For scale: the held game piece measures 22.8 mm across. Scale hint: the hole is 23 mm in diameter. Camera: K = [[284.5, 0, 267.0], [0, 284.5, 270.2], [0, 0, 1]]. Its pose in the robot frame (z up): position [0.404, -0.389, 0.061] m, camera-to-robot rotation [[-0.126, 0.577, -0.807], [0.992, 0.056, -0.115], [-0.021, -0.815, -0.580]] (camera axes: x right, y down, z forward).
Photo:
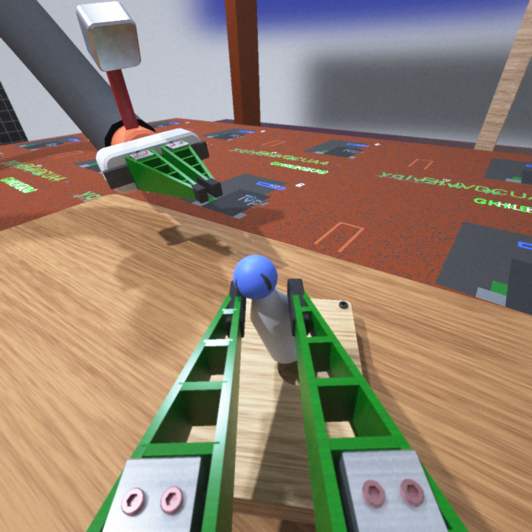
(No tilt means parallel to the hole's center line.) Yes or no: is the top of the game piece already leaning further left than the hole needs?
yes

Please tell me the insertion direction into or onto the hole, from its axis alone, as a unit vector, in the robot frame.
[0.00, 0.00, -1.00]

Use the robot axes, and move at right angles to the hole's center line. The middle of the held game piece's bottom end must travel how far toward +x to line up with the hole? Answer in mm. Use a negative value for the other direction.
+5

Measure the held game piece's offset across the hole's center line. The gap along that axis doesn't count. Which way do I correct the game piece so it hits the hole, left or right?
right

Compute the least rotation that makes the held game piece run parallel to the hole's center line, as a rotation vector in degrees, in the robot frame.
[-19, -2, 0]

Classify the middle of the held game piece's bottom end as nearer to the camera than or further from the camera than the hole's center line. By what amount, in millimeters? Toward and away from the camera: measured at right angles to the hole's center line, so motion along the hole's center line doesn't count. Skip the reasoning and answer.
further, 5 mm

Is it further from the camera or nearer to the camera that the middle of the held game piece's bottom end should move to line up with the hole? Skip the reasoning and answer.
nearer
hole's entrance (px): (297, 366)
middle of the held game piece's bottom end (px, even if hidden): (288, 346)
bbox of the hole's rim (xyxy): [277, 350, 318, 385]
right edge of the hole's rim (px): (318, 368)
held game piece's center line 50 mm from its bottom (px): (255, 278)
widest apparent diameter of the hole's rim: 41 px
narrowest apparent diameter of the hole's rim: 35 px
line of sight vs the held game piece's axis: 42.0 degrees
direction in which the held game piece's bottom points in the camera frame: [0.34, 0.77, 0.54]
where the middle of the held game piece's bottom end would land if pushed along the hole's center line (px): (288, 359)
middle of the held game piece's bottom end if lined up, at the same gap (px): (298, 353)
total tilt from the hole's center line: 18.8 degrees
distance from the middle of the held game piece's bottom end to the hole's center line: 7 mm
